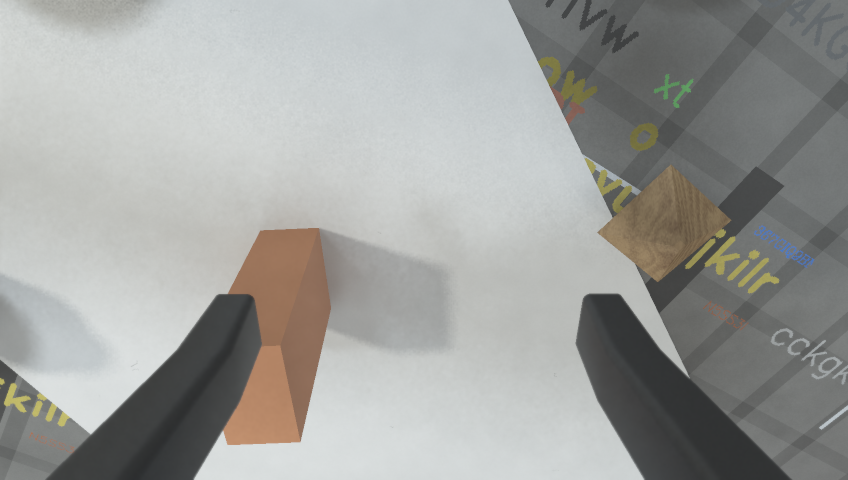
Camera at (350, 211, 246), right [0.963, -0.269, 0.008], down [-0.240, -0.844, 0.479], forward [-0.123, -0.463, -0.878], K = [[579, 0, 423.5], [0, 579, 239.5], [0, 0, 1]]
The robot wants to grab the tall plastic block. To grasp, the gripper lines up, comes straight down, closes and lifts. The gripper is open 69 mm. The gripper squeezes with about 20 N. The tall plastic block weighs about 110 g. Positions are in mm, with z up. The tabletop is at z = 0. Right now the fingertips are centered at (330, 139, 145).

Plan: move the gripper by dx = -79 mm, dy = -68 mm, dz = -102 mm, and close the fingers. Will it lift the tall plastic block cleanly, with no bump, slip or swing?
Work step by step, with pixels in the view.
Open fingertips: (210, 343) and (367, 343)
Their height above the table: 44 mm
Way in: clear.
The fingers overlap it by 45 mm from their tips.
Width at the pads: 28 mm
Once gripped, the pads press on it head-on.
Weight: about 110 g
Center of mass: (278, 324), 11 mm horizontally from the middle of where it's gripped
The pads can hold that.
Answer: Yes

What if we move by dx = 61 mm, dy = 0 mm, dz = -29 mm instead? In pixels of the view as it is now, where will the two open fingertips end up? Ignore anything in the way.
(517, 196) and (797, 196)

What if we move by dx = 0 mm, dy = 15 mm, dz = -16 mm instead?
(248, 228) and (552, 228)
